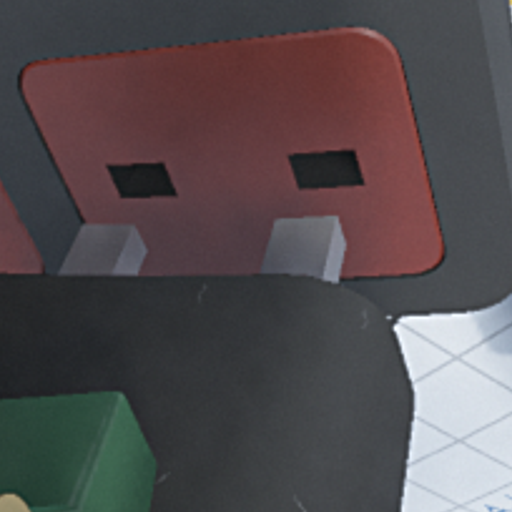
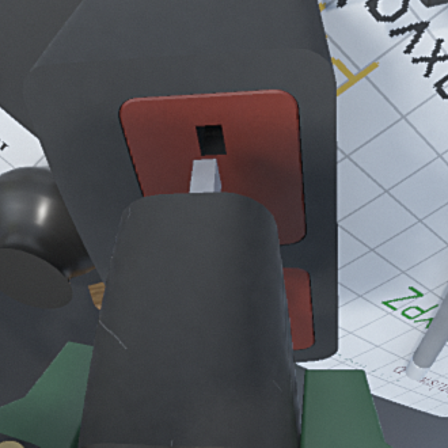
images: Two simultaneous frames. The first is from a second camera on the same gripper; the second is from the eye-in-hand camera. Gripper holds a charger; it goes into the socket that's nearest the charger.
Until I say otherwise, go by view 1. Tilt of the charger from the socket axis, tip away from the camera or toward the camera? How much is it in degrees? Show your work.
If it were straight, the charger would be seen about 48° from end-on
It's seen about 48° from end-on
Its back end leans 48 - 48 = 0°
So: 0 deg
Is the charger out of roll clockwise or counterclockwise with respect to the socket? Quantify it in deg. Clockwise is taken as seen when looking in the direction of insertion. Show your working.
Across its tip, its midline runs from (91, 235) to (342, 226)
Matched to the socket, that would run from (91, 235) to (342, 226)
So it's rolled about 0°
So: 0 deg
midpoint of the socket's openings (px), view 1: (230, 176)
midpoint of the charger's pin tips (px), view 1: (209, 232)
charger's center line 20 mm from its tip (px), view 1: (154, 384)
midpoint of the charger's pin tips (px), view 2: (217, 213)
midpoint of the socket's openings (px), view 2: (219, 181)
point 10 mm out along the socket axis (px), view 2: (216, 216)
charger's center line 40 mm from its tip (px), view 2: (211, 405)
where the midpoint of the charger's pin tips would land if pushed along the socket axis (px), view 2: (219, 181)
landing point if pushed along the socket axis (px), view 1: (230, 176)
